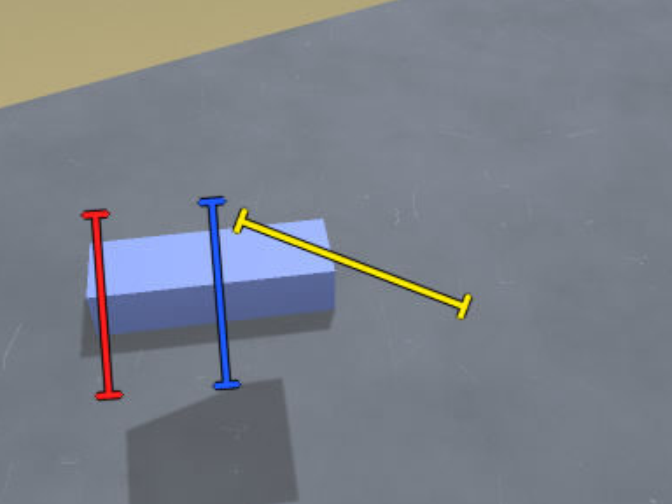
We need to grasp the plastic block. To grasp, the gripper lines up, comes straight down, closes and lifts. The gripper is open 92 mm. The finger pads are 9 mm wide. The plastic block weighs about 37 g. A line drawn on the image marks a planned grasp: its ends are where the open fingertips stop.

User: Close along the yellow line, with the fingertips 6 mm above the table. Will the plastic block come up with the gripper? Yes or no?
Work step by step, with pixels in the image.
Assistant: Open fingertips: [240, 220] and [464, 306]
Way in: clear.
The fingers overlap it by 12 mm from their tips.
They meet a corner or a slope.
That's too steep for friction to hold.
Answer: No
